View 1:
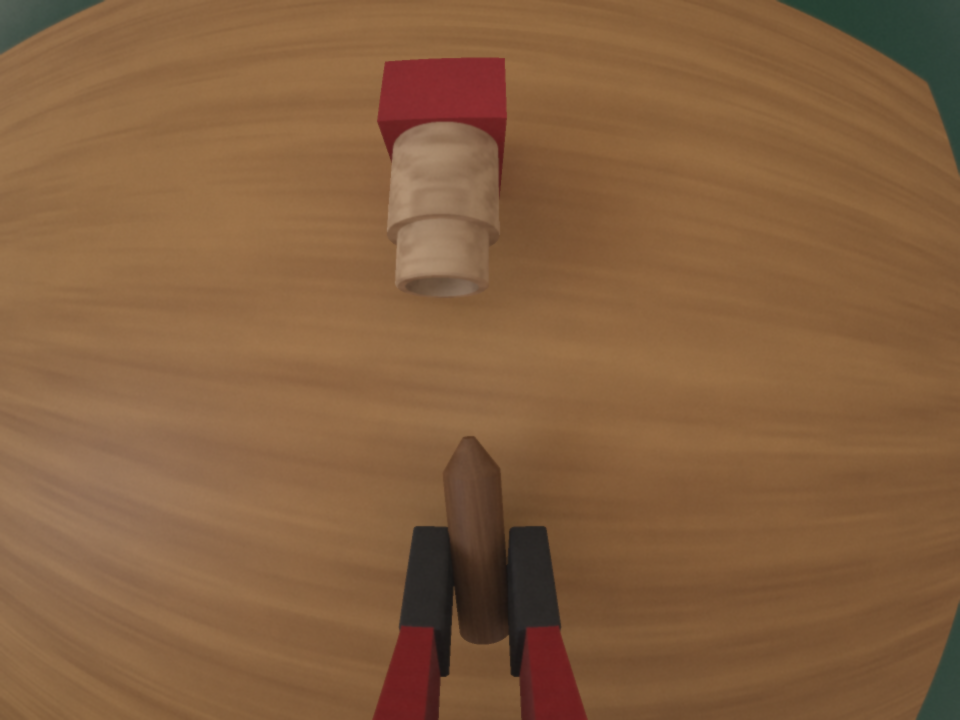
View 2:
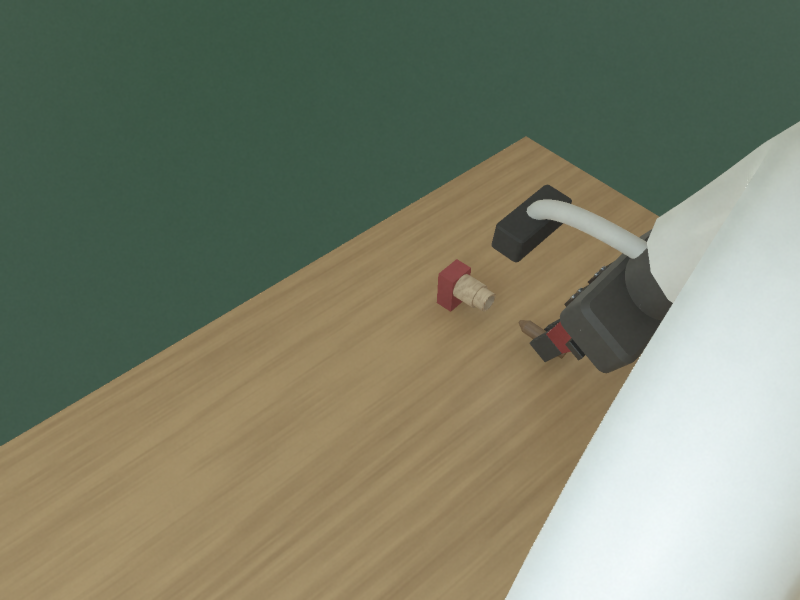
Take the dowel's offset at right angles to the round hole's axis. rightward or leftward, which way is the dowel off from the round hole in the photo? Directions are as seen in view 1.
rightward

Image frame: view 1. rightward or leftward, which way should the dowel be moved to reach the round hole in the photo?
leftward

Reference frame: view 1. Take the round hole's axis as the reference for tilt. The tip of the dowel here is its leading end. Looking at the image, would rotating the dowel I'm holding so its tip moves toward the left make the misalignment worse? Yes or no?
Yes

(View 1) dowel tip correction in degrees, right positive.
5

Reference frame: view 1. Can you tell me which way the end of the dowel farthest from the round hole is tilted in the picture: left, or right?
Right

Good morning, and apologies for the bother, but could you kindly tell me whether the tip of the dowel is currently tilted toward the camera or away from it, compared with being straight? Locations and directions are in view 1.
Toward

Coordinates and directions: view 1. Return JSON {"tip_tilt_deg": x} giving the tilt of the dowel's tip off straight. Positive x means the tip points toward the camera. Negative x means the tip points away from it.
{"tip_tilt_deg": 9}

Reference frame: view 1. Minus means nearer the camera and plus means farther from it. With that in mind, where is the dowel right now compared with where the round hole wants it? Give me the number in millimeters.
+5.6 mm

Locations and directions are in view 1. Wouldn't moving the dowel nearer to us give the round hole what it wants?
Yes
